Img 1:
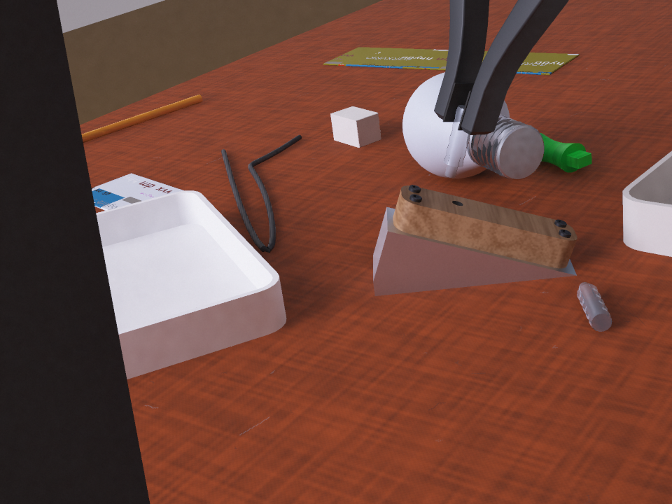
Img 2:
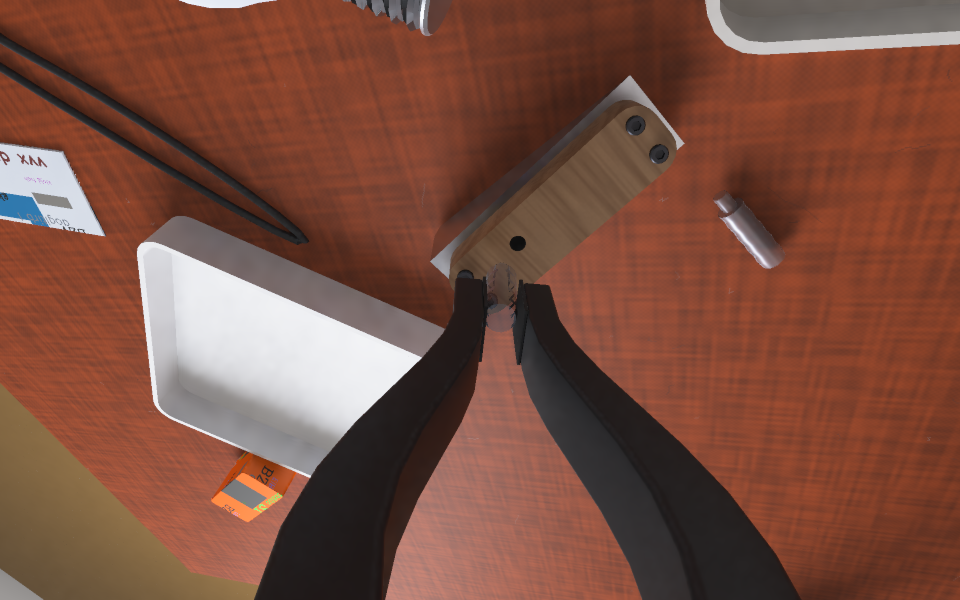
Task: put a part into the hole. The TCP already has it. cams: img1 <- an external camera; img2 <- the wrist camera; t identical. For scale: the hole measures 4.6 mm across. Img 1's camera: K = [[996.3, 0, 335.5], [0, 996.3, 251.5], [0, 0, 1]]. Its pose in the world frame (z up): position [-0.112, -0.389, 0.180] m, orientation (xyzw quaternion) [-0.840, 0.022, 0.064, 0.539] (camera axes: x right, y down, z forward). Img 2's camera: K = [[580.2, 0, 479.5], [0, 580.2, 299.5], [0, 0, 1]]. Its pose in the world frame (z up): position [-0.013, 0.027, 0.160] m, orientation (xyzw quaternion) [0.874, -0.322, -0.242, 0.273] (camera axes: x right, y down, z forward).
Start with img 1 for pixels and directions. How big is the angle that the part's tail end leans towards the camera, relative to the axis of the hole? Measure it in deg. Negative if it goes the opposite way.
-2
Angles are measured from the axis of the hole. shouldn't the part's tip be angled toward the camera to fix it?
no
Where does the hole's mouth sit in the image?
(457, 203)
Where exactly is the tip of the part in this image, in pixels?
(449, 176)
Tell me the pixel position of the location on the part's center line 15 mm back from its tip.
(459, 139)
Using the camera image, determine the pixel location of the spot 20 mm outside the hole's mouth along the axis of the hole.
(472, 156)
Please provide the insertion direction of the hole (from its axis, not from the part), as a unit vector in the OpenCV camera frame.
[-0.23, 0.88, 0.41]
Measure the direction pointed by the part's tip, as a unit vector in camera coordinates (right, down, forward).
[-0.20, 0.91, 0.38]
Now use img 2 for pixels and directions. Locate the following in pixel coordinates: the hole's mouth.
(517, 243)
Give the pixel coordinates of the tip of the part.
(501, 269)
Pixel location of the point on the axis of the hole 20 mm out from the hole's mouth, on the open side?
(523, 271)
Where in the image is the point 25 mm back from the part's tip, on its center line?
(500, 312)
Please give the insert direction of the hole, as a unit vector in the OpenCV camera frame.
[-0.01, -0.44, 0.90]
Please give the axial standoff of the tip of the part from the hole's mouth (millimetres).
10.0 mm
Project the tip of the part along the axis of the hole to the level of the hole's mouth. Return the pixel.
(500, 255)
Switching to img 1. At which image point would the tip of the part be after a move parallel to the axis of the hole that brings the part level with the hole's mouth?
(442, 199)
